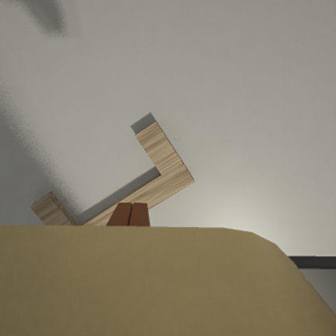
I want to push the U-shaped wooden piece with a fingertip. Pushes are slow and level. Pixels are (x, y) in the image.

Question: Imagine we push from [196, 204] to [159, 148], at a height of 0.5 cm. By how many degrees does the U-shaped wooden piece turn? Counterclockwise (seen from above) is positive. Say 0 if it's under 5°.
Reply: 26
